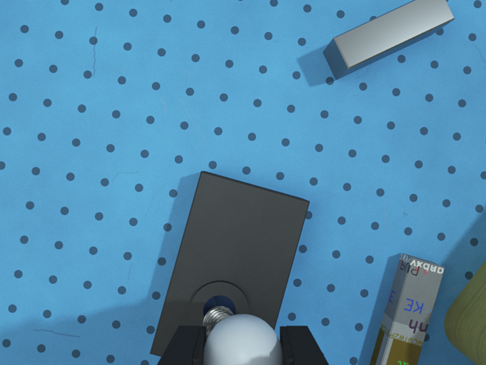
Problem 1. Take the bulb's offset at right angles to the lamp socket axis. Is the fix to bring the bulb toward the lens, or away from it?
Away from the lens, 1.0 mm.

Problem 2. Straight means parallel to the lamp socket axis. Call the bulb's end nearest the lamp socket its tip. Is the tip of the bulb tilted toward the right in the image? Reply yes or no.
no

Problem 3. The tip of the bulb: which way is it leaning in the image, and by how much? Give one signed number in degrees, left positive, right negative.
19°

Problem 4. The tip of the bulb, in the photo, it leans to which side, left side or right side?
left

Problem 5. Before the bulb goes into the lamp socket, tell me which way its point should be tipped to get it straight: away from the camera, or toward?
Toward
